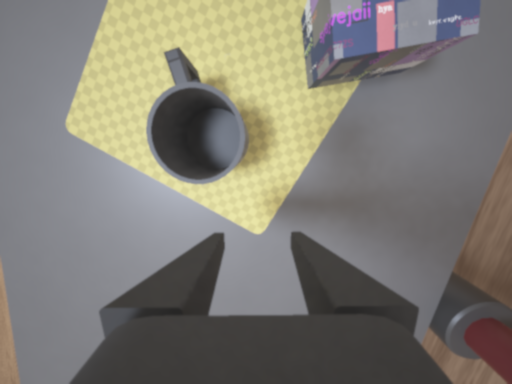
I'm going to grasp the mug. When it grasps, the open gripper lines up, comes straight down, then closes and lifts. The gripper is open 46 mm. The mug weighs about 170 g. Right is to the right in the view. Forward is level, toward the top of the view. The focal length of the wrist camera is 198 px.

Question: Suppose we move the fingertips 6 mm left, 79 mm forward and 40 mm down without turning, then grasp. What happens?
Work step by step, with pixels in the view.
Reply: Open fingertips: [221, 127] and [278, 126]
Their height above the table: 59 mm
Way in: clear.
The fingers overlap it by 21 mm from their tips.
Width at the pads: 6 mm
Once gripped, the pads press on it head-on.
Weight: about 170 g
Center of mass: [207, 131], 34 mm horizontally from the middle of where it's gripped
The pads can hold that.
Answer: It's held firmly, and lifts cleanly.
